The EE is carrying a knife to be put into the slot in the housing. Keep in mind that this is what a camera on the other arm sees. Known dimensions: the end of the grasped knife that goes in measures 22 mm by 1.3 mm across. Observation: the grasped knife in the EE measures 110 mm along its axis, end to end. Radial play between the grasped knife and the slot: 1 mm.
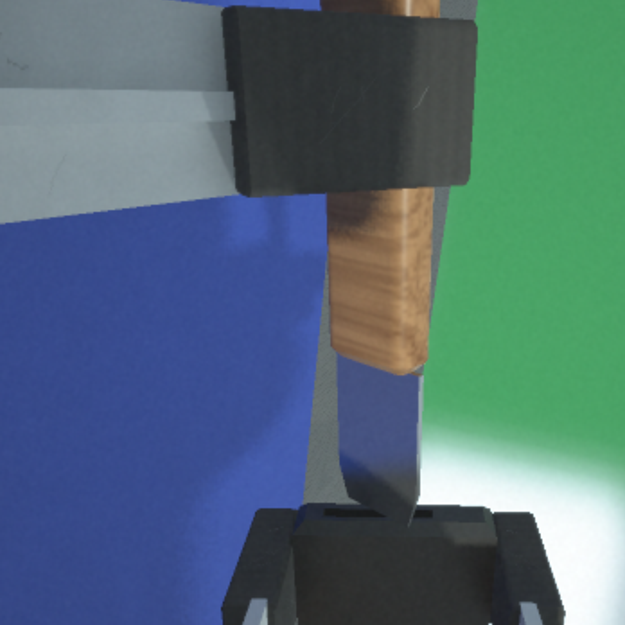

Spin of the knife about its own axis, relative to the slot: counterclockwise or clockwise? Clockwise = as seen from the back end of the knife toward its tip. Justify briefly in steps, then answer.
Across its tip, its midline runs from (349, 497) to (408, 526)
Matched to the slot, that would run from (338, 510) to (417, 511)
So it's rolled about 41° clockwise
Answer: clockwise
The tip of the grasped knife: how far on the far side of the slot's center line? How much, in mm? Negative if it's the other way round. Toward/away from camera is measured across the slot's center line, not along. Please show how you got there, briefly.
Tip at (377, 511), slot at (378, 513)
Gap along the axis ≈ 1.8 mm
Pushed straight in, it lands at (377, 518)
Its miss has a component of 4.9 px towards the camera
Scale that way ≈ 2.45 px/mm
Offset = 4.9 / 2.45 = 2.0 mm
Answer: -2.0
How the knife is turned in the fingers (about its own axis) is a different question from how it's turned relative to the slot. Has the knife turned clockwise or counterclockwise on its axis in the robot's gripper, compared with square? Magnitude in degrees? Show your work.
Across its tip, its midline runs from (349, 497) to (408, 526)
Square in the fingers, that would run from (361, 492) to (396, 531)
So it's rolled about 21° counterclockwise
Answer: 21° counterclockwise
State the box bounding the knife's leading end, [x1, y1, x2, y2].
[348, 496, 409, 527]
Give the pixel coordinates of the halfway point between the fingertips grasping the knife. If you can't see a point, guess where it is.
(407, 102)
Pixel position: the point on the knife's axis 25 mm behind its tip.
(377, 406)
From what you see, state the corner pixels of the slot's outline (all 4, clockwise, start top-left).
(324, 508), (432, 510), (432, 518), (322, 516)
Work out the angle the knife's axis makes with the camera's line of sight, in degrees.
57
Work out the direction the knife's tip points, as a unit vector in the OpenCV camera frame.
[-0.02, 0.90, 0.43]
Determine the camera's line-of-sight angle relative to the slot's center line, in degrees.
58
